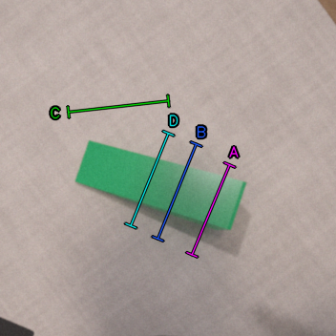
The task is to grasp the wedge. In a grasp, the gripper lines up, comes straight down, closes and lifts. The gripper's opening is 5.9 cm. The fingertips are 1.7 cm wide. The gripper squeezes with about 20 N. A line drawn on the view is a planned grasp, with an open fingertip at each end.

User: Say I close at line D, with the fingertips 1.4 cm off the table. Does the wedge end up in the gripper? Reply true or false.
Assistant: true
